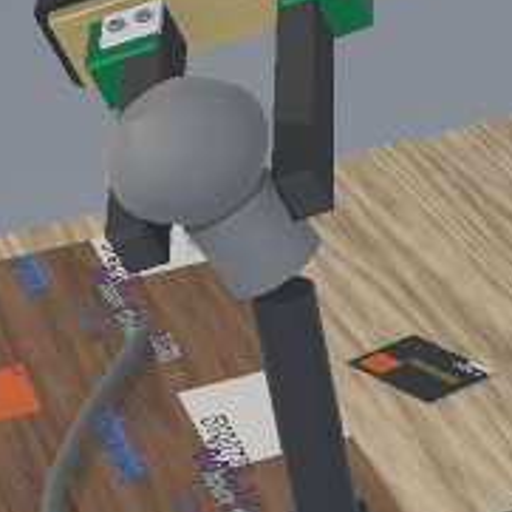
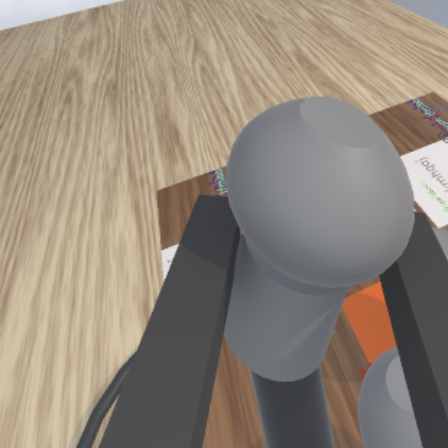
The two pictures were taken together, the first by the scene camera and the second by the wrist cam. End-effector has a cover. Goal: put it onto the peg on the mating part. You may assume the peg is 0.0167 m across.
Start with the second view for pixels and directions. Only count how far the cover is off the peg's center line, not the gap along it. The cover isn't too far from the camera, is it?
No, it isn't.
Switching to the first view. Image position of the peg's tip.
[281, 289]
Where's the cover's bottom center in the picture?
[278, 266]
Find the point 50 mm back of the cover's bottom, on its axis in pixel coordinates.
[155, 108]
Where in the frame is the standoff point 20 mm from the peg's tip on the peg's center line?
[266, 216]
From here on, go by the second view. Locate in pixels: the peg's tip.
[278, 332]
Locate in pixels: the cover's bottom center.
[274, 320]
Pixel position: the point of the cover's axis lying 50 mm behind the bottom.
[336, 130]
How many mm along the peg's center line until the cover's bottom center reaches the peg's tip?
5.5 mm
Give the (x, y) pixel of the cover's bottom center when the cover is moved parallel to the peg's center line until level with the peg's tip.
[278, 339]
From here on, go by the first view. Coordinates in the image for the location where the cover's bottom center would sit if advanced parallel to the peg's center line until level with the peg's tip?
[282, 286]
